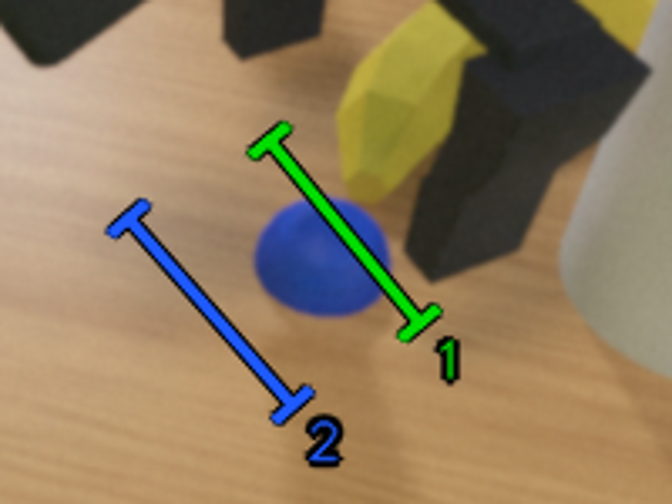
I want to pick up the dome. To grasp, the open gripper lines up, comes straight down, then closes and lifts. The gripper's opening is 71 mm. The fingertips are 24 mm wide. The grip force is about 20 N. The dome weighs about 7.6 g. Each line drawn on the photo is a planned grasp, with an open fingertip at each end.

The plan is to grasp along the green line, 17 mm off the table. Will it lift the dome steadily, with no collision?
No
